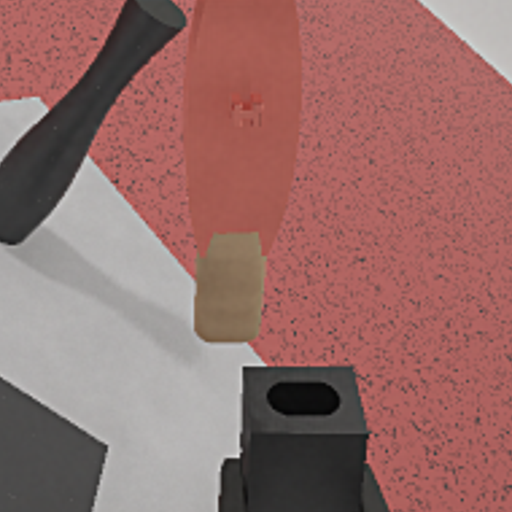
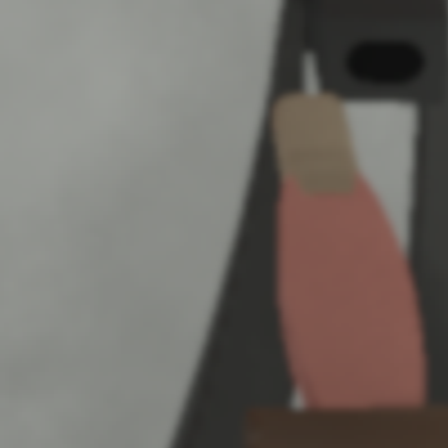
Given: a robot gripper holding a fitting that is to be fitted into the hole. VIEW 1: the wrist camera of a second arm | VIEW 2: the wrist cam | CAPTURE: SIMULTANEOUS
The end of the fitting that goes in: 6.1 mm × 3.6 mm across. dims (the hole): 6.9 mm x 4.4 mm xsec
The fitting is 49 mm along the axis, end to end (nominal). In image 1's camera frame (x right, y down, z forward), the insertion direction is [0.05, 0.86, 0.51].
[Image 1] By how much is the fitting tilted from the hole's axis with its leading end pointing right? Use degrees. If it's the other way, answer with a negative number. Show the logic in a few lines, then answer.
Leading end at (226, 329)
30 mm back along its center line: (243, 54)
If it were straight, that would be at (233, 42)
The difference has a component of 11.8 px right
At about 13.21 px/mm, that's 11.8 / 13.21 = 0.9 mm
Its tail end leans asin(0.9 / 30) = 2° that way, so its leading end points left
Answer: -2
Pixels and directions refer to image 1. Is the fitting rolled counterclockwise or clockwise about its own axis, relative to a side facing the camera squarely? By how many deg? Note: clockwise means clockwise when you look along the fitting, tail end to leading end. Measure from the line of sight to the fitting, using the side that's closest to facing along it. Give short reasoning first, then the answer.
Across its leading end, its midline runs from (193, 329) to (259, 328)
Square to the camera, that would run from (193, 325) to (259, 332)
So it's rolled about 9° counterclockwise
Answer: counterclockwise, 9 degrees
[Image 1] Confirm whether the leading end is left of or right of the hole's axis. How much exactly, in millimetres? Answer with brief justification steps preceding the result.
Leading end at (226, 329), hole at (303, 398)
Gap along the axis ≈ 8.9 mm
Pushed straight in, it lands at (225, 397)
Its miss has a component of 78.4 px left
Scale that way ≈ 10.62 px/mm
Offset = 78.4 / 10.62 = 7.4 mm
Answer: left, 7.4 mm
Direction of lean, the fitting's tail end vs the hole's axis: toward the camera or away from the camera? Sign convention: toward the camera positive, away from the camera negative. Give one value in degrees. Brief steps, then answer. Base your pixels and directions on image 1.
Leading end at (226, 329)
30 mm back along its center line: (243, 54)
If it were straight, that would be at (233, 42)
The difference has a component of 10.7 px toward the camera
At about 6.33 px/mm, that's 10.7 / 6.33 = 1.7 mm
Its tail end leans asin(1.7 / 30) = 3° that way, so its leading end points away from the camera
Answer: 3
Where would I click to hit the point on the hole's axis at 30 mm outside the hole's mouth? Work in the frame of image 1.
(323, 137)
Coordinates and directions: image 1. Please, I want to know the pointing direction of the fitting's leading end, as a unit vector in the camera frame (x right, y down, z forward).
[0.04, 0.83, 0.56]
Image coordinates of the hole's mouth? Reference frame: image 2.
(385, 62)
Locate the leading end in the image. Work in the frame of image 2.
(308, 111)
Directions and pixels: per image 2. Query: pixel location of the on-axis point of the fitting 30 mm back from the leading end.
(358, 366)
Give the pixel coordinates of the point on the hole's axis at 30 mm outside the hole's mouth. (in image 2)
(441, 269)
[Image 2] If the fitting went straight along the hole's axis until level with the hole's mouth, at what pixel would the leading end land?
(299, 59)
